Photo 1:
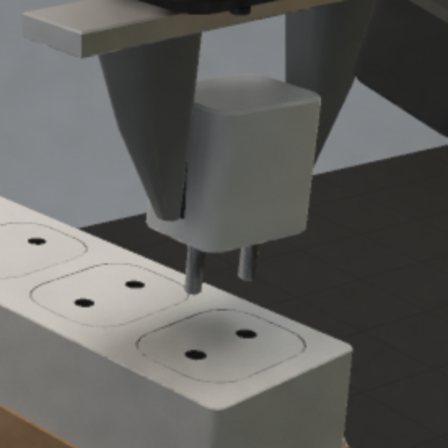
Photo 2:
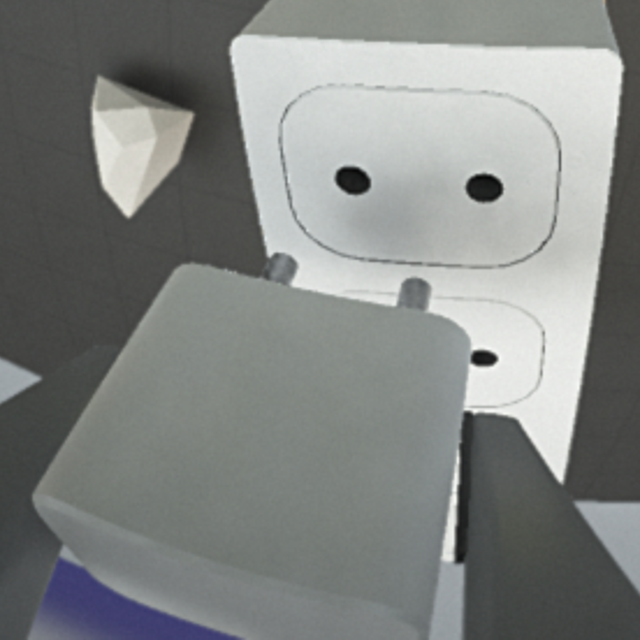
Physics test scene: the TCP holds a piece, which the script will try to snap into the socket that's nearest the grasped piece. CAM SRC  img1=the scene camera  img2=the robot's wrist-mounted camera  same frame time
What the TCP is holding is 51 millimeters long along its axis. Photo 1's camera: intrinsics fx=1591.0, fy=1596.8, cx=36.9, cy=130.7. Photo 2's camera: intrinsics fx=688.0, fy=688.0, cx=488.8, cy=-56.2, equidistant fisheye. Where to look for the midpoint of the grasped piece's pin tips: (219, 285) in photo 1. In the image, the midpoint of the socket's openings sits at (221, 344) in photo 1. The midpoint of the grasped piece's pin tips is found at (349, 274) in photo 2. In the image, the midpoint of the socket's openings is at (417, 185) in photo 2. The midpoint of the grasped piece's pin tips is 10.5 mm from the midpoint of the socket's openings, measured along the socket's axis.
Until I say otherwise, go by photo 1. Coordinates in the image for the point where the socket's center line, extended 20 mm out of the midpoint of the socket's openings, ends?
(227, 269)

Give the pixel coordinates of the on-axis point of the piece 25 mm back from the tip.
(229, 191)

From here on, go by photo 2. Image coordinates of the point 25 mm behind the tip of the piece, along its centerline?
(298, 415)

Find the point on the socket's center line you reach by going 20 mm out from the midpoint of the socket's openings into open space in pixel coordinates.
(395, 282)

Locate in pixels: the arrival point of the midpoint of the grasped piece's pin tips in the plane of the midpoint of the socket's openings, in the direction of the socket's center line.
(364, 227)

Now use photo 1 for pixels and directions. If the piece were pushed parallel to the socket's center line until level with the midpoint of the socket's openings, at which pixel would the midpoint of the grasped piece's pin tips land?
(217, 323)

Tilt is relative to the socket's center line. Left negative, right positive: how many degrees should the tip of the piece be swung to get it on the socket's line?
2°

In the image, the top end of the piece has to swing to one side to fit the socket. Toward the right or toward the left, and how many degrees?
Toward the left, 2°

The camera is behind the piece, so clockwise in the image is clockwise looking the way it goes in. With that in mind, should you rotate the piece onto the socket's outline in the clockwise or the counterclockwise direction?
Rotate it in the counterclockwise direction.

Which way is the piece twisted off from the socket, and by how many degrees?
Clockwise, 5°

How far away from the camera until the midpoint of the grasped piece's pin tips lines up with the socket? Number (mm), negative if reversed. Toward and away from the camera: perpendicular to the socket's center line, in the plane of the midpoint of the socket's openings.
-12.2

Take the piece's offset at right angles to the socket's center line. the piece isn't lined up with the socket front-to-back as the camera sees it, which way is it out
back, away from the camera

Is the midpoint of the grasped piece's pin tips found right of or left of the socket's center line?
left

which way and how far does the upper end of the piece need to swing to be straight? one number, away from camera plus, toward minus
-2°

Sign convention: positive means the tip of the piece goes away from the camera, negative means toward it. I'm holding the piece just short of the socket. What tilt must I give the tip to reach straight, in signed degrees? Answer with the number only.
2
